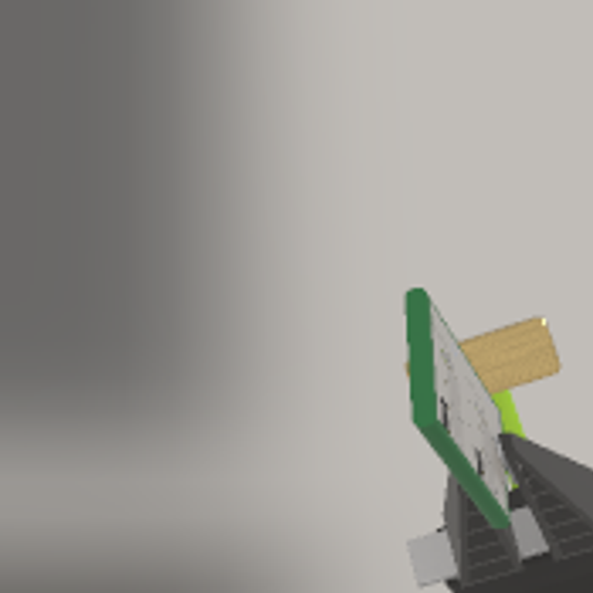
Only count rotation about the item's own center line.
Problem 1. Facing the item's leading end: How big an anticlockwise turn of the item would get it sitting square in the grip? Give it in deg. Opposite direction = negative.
11.0
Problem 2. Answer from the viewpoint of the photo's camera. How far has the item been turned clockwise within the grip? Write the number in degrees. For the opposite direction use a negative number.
11.0
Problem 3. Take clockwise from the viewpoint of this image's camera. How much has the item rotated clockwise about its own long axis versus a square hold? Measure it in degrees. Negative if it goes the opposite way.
11.0
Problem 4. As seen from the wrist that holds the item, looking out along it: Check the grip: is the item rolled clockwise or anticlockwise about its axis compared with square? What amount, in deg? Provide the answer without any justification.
anticlockwise, 11.0°
